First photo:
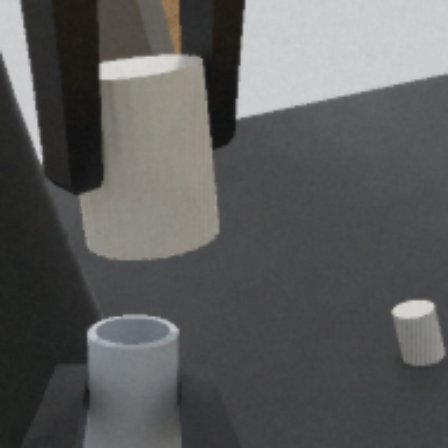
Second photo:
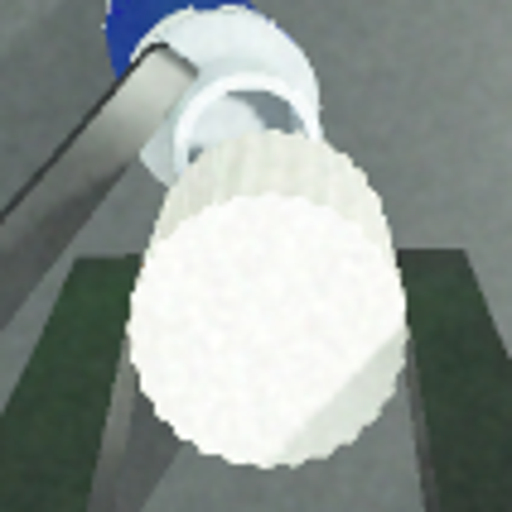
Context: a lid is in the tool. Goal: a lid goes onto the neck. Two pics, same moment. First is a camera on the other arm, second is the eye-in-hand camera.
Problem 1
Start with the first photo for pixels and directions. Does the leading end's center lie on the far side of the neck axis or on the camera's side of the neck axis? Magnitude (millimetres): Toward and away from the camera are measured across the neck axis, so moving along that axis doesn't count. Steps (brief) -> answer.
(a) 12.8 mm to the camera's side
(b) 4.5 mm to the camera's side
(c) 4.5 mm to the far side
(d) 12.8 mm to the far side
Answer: The first photo: leading end at [152, 235], neck at [133, 330]
The second photo: leading end at [272, 243], neck at [249, 148]
Let g be the gap along the axis, d the offset away from the first photo's camera, and s the offset to the right in the first photo
s ≈ 3.6 mm
In the first photo it looks 15.6 mm out along the axis: 0.93 g + 0.36 d = 15.6
In the second photo it looks -2.9 mm across the axis (right is positive): 0.93 d + 0.36 s = -2.9
Solving: g = 18.5 mm, d = -4.5 mm
=> b
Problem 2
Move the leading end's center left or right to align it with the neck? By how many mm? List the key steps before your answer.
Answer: Leading end at [152, 235], neck at [133, 330]
Gap along the axis ≈ 18.4 mm
Pushed straight on, it lands at [153, 339]
Its miss has a component of 20.6 px right
Scale that way ≈ 5.78 px/mm
Offset = 20.6 / 5.78 = 3.6 mm
=> left, 3.6 mm
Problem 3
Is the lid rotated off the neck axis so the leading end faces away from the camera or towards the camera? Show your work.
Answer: If it were straight, the lid would be seen about 76° from end-on
It's seen about 70° from end-on
Its back end leans 76 - 70 = 6° towards the camera, so its leading end points away from the camera
=> away
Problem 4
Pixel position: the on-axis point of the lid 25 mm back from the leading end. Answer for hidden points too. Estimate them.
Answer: [134, 86]
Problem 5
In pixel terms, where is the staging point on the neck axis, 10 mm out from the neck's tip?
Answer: [132, 276]
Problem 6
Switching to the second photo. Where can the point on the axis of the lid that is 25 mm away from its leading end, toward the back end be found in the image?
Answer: [268, 319]
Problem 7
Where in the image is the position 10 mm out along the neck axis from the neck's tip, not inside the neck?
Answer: [260, 166]
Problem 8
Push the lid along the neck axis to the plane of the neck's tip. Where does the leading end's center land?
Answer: [249, 201]
